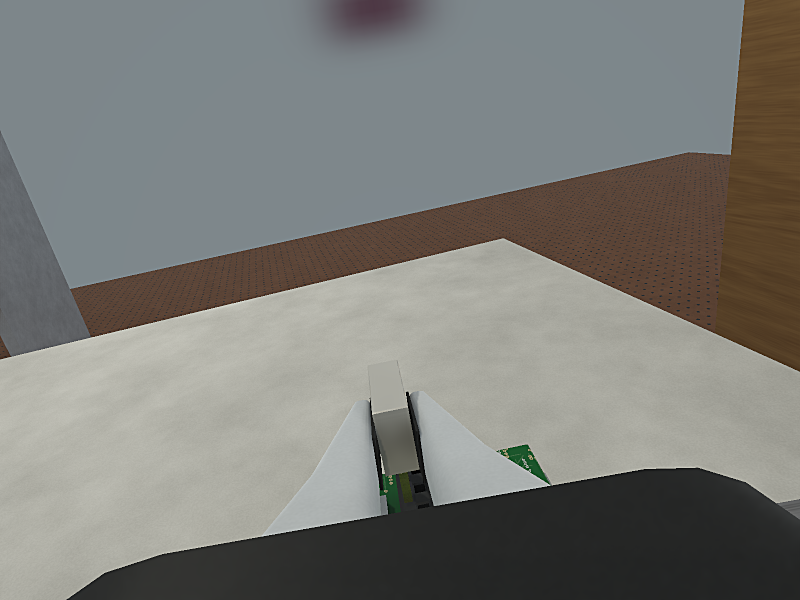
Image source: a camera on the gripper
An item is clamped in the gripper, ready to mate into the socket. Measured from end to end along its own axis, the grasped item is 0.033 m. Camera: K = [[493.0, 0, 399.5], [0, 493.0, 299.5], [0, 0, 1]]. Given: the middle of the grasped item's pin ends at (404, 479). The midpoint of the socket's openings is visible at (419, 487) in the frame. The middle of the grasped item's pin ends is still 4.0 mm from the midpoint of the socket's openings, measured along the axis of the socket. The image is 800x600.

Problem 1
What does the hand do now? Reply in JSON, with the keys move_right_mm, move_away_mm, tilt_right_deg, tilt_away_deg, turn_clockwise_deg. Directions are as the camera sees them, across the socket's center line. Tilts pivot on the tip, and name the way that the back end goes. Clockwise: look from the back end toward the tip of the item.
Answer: {"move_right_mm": 3.8, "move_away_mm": 0.0, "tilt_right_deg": 0, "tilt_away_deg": 0, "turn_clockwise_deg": 0}
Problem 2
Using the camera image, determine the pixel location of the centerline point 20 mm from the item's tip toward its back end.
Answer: (393, 423)
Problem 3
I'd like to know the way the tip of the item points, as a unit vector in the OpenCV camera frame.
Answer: [0.16, 0.92, 0.37]
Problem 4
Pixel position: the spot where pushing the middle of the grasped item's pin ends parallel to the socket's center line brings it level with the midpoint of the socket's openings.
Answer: (407, 489)
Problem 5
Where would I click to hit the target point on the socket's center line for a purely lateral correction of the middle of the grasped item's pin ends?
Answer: (417, 476)
